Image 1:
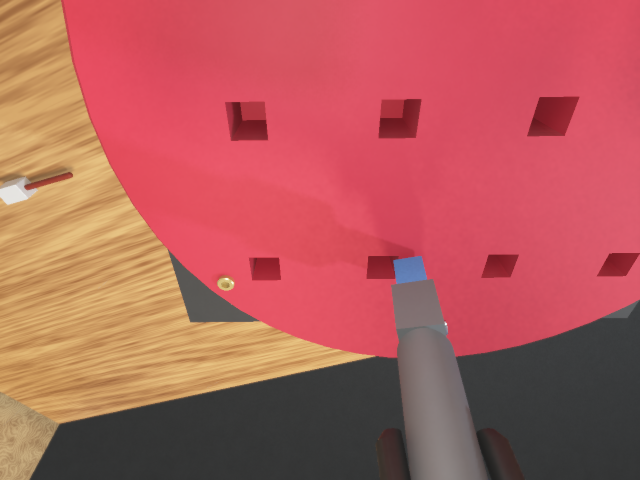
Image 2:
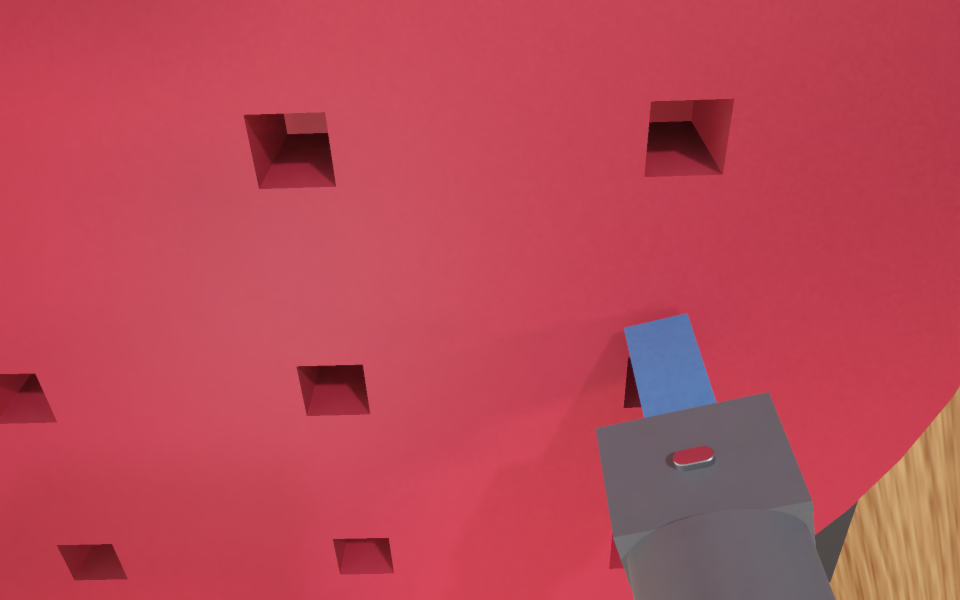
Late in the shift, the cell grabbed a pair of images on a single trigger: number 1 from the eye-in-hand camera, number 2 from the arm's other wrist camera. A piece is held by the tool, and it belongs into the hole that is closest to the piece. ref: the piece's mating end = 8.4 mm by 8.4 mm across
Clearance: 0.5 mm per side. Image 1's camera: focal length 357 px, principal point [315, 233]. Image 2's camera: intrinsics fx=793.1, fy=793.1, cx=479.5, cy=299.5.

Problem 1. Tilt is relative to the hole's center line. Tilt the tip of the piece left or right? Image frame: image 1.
Left
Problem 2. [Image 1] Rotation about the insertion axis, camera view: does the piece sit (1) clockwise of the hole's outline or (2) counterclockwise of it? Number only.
2
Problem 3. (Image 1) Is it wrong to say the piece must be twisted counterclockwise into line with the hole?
Yes
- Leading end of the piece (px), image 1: [409, 267]
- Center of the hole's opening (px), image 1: [382, 267]
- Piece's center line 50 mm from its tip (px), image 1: [440, 434]
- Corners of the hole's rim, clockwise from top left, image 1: [368, 256], [398, 255], [395, 278], [366, 279]
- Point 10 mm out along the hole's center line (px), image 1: [387, 289]
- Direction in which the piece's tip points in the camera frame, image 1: [0.09, -0.57, 0.82]
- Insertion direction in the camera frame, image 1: [0.00, -0.56, 0.83]
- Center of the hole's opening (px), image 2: [658, 382]
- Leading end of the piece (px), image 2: [659, 341]
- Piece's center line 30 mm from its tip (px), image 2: [712, 534]
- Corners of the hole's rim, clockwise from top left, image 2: [628, 357], [695, 355], [688, 406], [623, 407]
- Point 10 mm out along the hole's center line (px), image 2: [672, 431]
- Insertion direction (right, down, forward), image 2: [0.00, -0.56, 0.83]
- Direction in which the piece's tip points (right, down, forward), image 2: [-0.01, -0.64, 0.77]
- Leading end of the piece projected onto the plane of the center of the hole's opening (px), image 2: [658, 336]
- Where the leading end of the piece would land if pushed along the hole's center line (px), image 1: [408, 265]
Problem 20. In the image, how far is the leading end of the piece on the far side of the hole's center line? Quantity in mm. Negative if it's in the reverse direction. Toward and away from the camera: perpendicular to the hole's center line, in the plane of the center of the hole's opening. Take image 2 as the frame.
-8
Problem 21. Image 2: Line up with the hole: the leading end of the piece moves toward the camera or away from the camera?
Away
